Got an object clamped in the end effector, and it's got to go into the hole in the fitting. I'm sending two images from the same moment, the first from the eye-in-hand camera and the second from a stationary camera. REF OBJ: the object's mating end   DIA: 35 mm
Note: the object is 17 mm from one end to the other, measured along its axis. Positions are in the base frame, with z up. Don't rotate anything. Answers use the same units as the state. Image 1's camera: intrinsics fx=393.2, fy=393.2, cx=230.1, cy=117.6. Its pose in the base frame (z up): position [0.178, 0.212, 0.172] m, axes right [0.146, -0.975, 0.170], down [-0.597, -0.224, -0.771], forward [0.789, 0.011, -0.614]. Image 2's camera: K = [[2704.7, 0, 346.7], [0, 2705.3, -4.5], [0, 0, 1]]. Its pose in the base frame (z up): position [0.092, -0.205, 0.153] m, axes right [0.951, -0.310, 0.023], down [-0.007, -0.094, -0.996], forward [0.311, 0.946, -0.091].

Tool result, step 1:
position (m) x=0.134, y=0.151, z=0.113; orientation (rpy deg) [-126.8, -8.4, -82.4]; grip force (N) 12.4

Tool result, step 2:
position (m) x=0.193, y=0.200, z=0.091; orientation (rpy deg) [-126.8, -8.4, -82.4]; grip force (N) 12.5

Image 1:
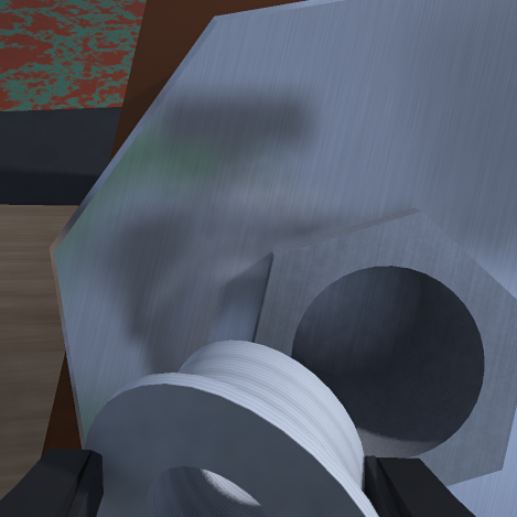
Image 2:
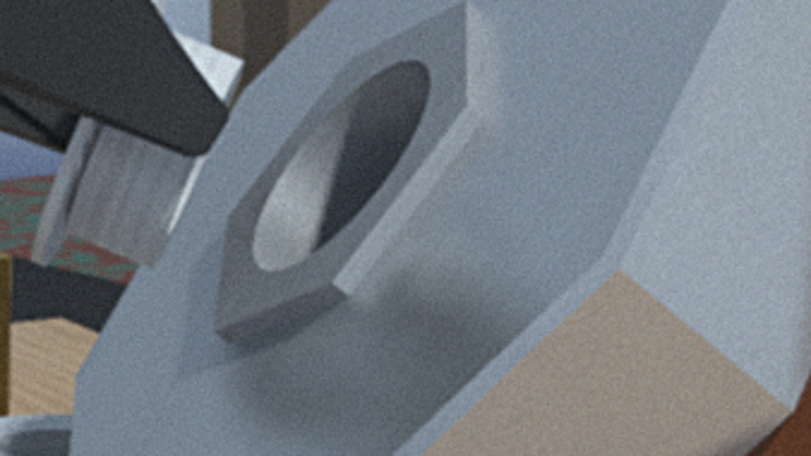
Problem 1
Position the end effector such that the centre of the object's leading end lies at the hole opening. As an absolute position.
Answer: x=0.208, y=0.176, z=0.095
